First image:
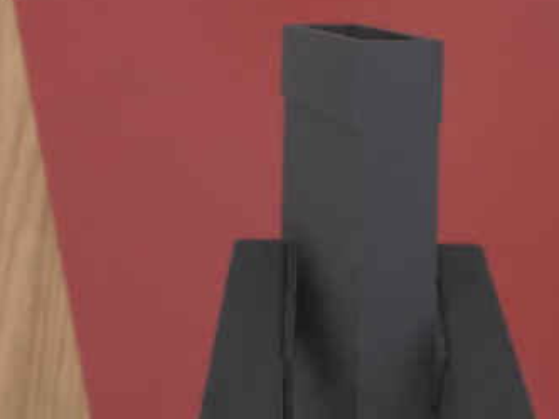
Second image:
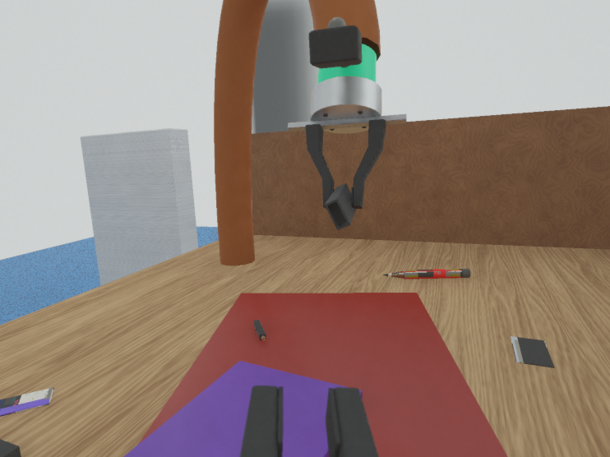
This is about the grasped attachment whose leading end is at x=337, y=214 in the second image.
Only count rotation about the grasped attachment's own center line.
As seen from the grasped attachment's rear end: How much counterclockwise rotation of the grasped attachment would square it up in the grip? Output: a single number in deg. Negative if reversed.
24
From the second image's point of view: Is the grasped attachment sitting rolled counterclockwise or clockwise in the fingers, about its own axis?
counterclockwise
